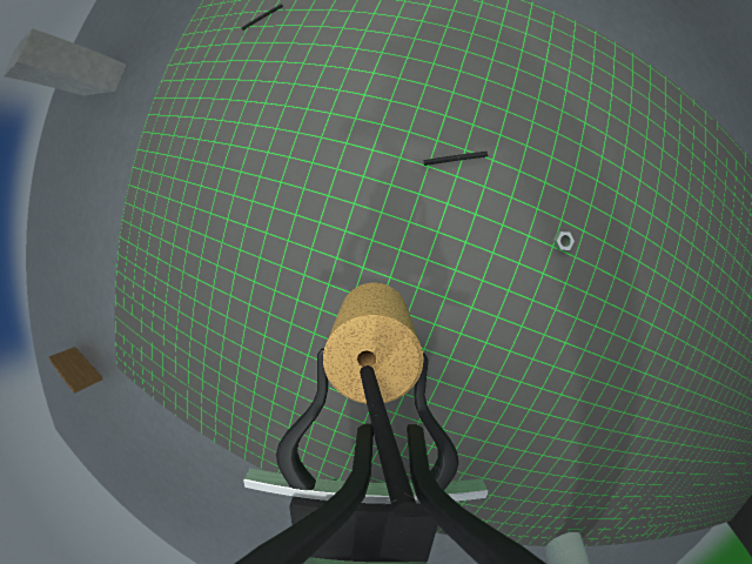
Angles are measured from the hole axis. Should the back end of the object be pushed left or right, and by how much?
Left, 10°

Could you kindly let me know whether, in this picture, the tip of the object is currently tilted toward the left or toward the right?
The tip is tilted toward the left.

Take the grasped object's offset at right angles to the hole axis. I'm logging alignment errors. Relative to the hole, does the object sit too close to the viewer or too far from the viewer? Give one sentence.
It sits too far from the viewer.

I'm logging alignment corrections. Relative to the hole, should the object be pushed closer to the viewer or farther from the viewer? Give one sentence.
It should be pushed closer to the viewer.

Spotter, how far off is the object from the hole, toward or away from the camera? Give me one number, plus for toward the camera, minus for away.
-4.6 mm

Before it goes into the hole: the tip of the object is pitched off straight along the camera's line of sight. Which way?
Toward the lens

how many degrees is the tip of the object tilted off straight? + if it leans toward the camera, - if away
+4°

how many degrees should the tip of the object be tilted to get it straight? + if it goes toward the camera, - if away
-4°
